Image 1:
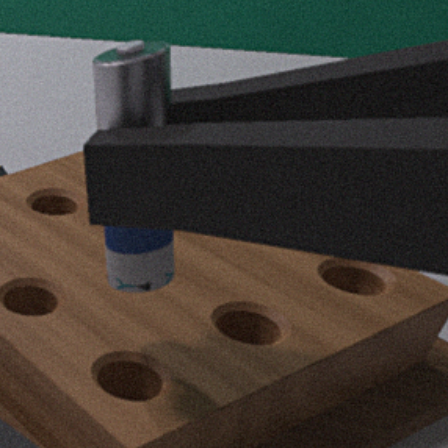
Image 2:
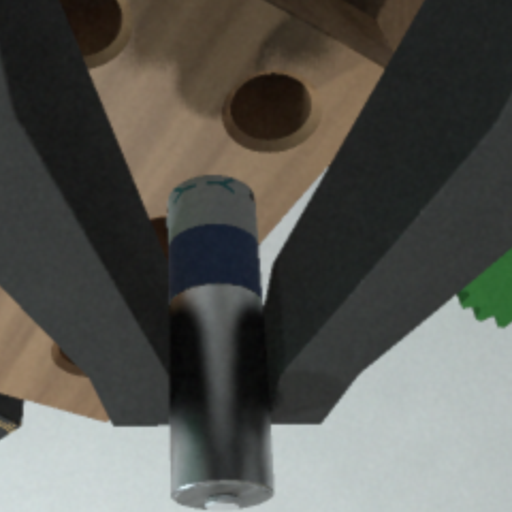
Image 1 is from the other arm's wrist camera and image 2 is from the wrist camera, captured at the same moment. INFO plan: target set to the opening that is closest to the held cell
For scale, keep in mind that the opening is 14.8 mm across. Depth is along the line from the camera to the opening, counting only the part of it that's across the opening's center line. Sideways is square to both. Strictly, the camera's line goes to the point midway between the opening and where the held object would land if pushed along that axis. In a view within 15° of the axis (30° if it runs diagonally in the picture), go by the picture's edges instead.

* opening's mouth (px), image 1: (130,375)
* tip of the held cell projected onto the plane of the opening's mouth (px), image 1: (126,340)

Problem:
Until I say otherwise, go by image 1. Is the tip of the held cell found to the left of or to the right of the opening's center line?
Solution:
left

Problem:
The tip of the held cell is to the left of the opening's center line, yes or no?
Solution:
yes
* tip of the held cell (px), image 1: (140,278)
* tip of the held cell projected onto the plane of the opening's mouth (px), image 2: (204,135)

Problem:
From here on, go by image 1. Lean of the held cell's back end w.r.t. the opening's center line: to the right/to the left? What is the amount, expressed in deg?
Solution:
left, 13°

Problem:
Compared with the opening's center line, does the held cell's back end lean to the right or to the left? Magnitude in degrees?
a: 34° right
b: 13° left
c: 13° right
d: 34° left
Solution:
b

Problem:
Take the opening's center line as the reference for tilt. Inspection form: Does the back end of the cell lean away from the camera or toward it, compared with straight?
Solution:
The back end leans 4° away from the camera.
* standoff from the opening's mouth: 18 mm

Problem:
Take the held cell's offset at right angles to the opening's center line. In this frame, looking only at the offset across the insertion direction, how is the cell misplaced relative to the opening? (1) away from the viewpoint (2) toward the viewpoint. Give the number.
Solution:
1

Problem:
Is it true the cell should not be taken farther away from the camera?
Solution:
Yes
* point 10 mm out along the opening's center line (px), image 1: (138,342)
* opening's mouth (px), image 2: (272,112)
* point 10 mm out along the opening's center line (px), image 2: (280,145)
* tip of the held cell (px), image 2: (211,199)
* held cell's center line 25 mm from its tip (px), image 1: (136,174)

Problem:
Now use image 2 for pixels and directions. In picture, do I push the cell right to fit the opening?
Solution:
Yes

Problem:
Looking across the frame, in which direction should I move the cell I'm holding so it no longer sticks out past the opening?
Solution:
To the right.
